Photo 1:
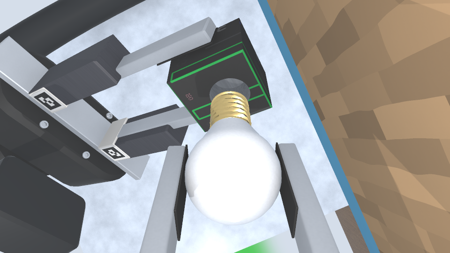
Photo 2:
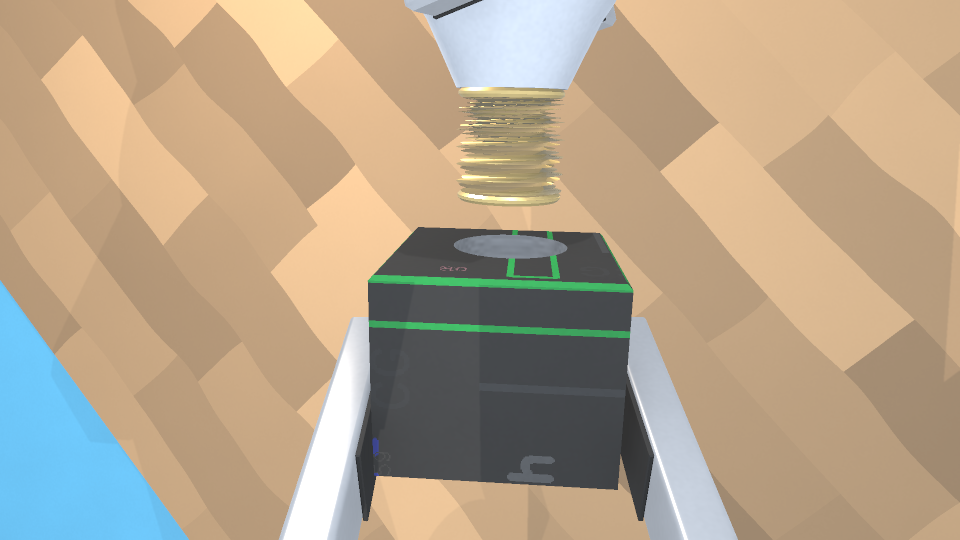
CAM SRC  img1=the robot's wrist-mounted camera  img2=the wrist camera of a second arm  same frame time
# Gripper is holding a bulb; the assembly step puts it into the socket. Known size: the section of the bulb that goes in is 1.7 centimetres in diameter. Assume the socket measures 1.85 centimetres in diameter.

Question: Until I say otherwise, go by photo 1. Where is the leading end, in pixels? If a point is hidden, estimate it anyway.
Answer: [229, 105]

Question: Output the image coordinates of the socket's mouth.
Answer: [229, 95]

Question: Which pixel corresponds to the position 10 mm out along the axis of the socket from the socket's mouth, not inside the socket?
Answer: [230, 109]

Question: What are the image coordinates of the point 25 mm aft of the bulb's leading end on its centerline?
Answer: [231, 148]

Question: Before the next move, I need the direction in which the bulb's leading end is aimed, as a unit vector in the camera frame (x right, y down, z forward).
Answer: [-0.02, -0.70, 0.71]

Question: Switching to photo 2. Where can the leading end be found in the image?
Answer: [508, 199]

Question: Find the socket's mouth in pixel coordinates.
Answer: [510, 245]

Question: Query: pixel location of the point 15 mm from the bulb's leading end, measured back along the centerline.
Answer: [511, 102]

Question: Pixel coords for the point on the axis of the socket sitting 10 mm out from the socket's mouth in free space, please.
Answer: [512, 184]

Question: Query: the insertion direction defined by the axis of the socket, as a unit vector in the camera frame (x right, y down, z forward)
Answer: [-0.02, 0.97, 0.24]

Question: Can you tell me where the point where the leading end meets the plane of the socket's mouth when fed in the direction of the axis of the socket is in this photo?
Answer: [507, 245]

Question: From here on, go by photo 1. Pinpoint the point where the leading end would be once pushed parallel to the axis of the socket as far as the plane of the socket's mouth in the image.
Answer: [229, 94]
